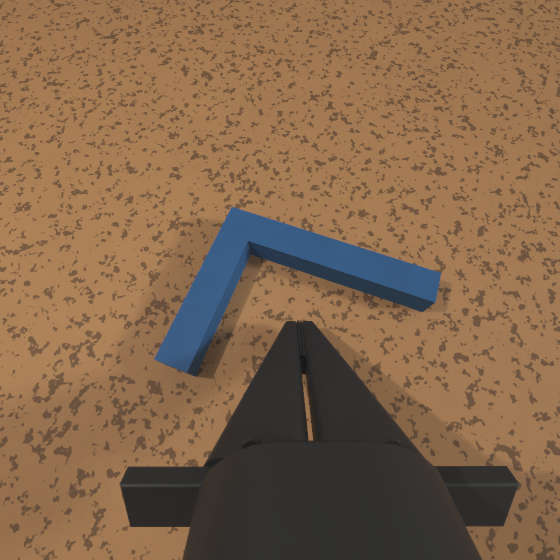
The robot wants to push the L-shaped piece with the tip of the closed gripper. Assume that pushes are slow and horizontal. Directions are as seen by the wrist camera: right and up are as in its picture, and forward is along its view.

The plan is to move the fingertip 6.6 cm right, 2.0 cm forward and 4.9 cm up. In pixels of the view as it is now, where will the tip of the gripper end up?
(408, 242)

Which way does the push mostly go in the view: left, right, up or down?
right

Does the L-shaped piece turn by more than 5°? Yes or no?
Yes
